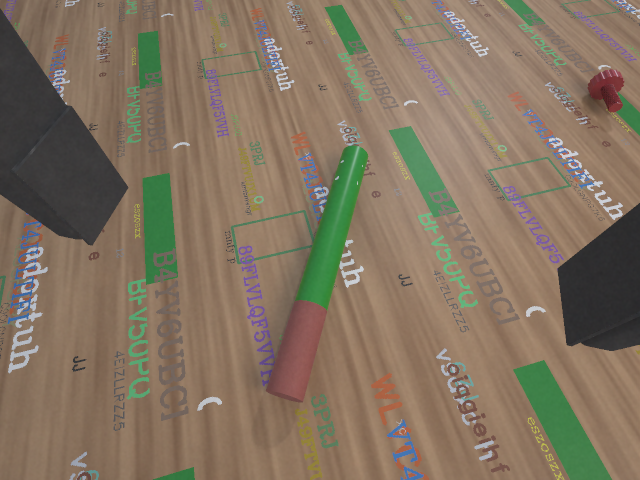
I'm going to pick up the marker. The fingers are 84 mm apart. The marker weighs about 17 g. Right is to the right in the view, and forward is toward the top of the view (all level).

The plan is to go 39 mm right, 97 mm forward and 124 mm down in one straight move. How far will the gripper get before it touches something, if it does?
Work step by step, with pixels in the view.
Path of the gripper's tip: [321, 257] to [384, 212]
Height above the table: 113 mm to -11 mm
After 149 mm, a finger hits the table at [458, 217].
Answer: About 149 mm
